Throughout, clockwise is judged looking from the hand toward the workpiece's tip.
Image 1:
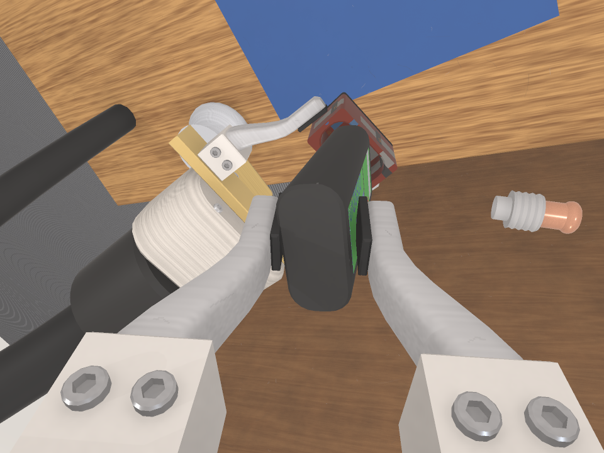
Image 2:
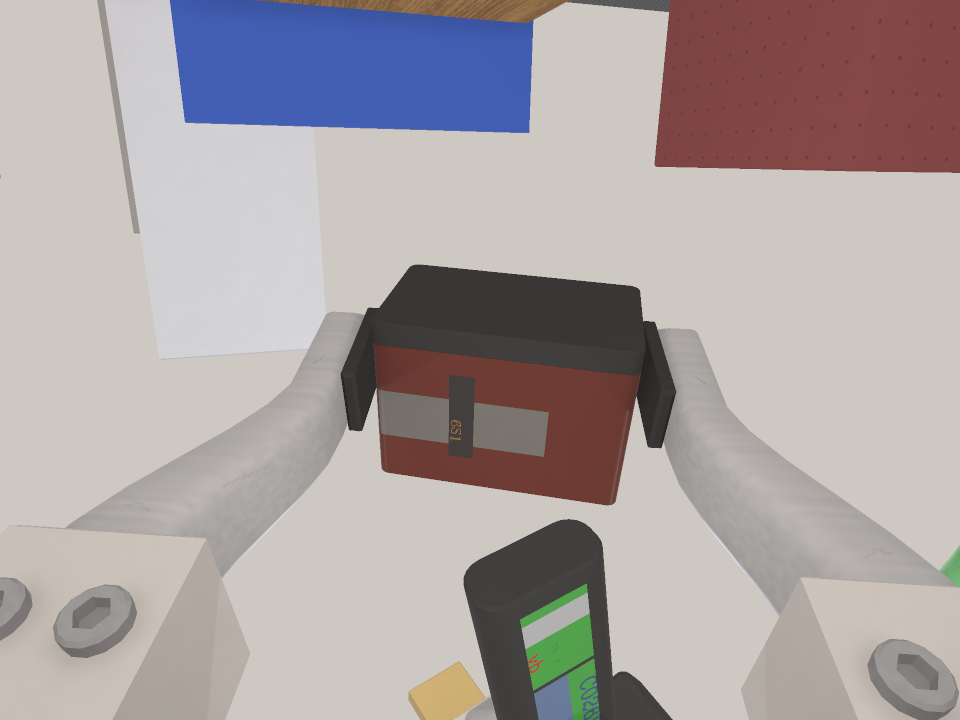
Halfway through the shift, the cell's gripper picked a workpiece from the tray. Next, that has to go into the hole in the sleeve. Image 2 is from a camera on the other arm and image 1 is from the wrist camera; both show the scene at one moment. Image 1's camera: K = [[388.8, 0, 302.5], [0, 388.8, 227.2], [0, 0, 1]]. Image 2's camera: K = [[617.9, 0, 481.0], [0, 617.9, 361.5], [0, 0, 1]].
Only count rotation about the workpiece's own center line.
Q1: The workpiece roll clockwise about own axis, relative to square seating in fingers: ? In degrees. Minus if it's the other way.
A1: -9

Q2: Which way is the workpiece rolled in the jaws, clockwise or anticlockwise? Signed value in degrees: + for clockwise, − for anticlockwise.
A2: -9
